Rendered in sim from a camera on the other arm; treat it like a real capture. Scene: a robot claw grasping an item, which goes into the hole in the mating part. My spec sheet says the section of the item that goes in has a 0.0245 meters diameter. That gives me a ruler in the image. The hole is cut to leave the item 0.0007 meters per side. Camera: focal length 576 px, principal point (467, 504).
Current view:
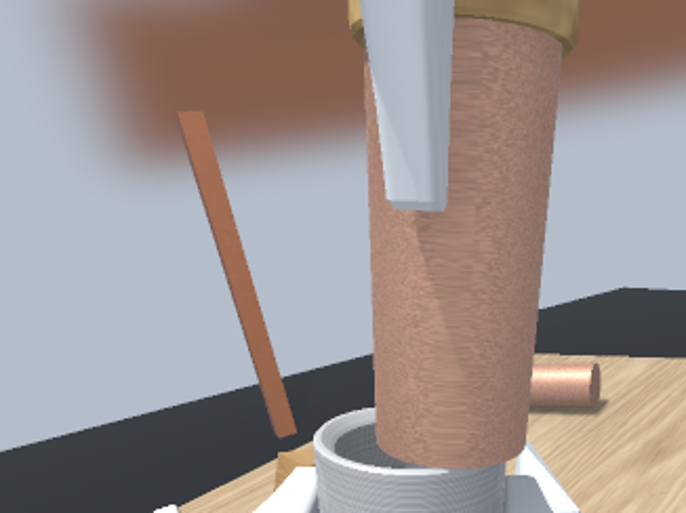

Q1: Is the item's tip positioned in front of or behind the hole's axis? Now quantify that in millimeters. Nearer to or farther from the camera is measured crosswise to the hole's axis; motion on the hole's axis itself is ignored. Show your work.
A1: Tip at (451, 438), hole at (412, 433)
Gap along the axis ≈ 0.2 mm
Pushed straight in, it lands at (451, 440)
Its miss has a component of 6.0 px toward the viewer
Scale that way ≈ 2.11 px/mm
Offset = 6.0 / 2.11 = 2.8 mm
Final answer: In front, 2.8 mm

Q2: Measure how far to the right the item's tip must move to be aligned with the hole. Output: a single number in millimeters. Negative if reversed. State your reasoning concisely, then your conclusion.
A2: Tip at (451, 438), hole at (412, 433)
Gap along the axis ≈ 0.2 mm
Pushed straight in, it lands at (451, 440)
Its miss has a component of 39.4 px to the right
Scale that way ≈ 6.01 px/mm
Offset = 39.4 / 6.01 = 6.6 mm
Final answer: -6.6

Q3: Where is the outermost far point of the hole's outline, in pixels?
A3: (414, 409)

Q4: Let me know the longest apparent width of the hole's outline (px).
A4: 155 px

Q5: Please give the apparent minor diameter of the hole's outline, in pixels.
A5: 54 px

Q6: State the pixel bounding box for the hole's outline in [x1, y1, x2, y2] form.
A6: [333, 409, 488, 463]

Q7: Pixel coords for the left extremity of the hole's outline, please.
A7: (334, 432)

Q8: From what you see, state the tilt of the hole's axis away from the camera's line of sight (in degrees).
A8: 70°

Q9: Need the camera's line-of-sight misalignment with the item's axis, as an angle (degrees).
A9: 69°

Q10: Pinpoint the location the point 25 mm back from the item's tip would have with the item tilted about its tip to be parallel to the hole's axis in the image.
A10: (455, 276)

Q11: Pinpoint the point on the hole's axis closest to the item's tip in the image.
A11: (412, 432)
